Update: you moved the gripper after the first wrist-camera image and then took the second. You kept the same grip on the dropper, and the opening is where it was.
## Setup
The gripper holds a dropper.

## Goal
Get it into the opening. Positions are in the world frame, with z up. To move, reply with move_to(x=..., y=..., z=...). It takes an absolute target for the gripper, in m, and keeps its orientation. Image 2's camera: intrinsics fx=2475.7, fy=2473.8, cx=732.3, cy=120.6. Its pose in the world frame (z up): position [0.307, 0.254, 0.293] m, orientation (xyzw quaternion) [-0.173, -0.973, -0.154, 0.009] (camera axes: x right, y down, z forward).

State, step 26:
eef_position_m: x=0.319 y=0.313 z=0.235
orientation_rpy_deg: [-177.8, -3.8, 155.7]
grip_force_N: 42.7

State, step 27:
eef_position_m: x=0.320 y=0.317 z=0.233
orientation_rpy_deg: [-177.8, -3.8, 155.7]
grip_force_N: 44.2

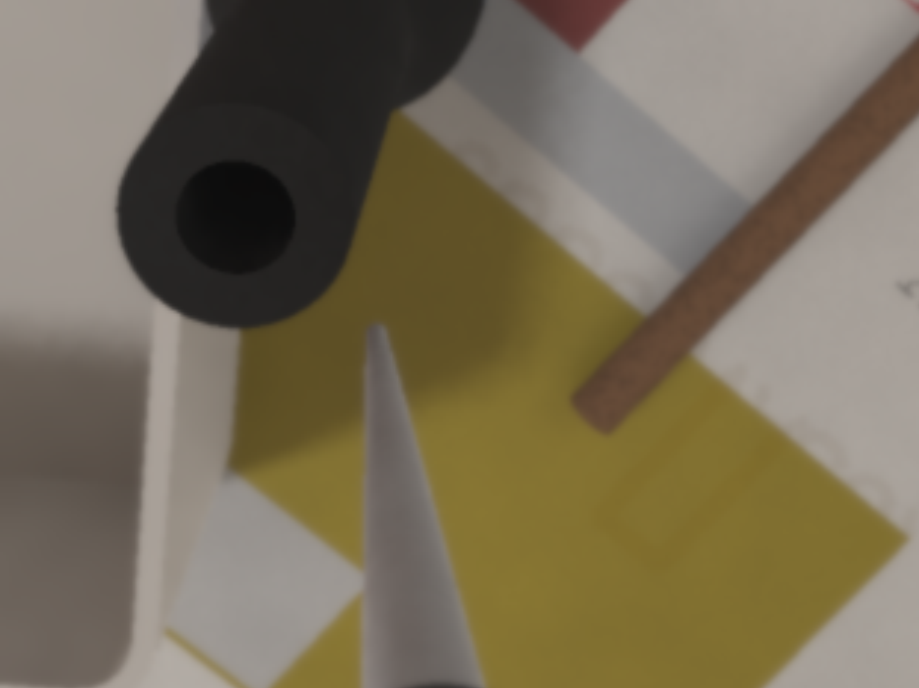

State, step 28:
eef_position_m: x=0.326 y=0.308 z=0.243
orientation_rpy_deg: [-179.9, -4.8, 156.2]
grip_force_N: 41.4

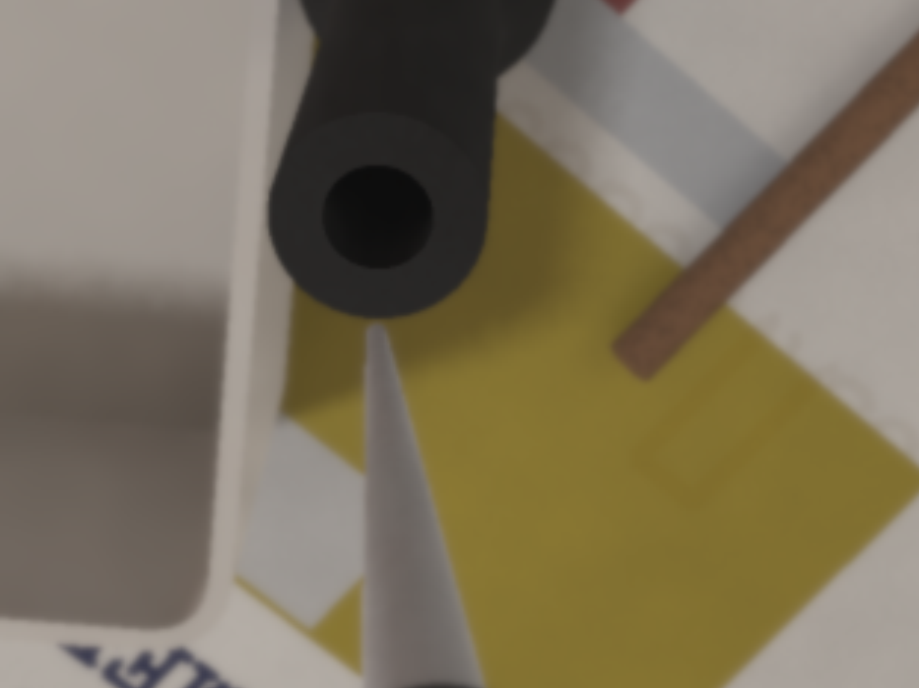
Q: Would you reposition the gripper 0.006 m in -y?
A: move_to(x=0.326, y=0.302, z=0.243)

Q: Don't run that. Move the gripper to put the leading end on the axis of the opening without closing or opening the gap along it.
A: move_to(x=0.326, y=0.305, z=0.243)

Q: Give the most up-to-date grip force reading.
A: 41.4 N

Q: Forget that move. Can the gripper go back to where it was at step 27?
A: move_to(x=0.320, y=0.317, z=0.233)
